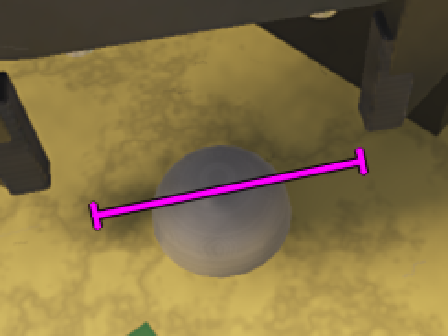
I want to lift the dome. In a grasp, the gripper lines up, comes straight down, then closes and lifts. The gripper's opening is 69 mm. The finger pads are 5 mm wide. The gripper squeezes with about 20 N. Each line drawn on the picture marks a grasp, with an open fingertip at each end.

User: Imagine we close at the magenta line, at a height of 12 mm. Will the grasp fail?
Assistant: Yes.
